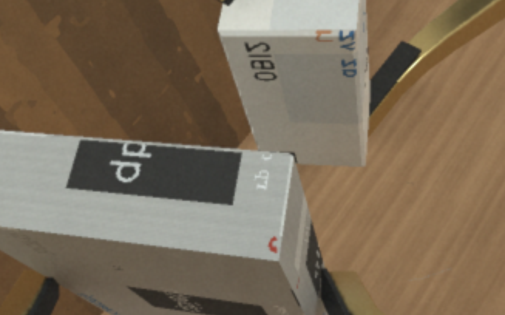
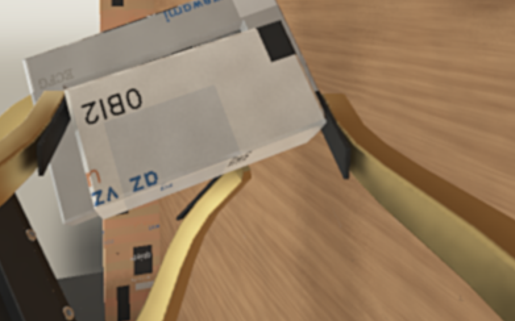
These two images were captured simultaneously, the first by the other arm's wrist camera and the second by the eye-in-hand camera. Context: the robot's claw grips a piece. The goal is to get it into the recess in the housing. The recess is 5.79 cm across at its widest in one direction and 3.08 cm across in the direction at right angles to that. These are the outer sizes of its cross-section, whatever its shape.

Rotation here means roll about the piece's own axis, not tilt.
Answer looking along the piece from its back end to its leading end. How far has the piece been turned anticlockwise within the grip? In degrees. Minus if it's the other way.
21
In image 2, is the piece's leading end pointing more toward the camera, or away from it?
Away
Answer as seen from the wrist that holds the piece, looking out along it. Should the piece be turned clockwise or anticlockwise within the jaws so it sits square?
Clockwise
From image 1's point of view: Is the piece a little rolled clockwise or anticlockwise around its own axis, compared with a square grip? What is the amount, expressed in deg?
Clockwise, 21 degrees
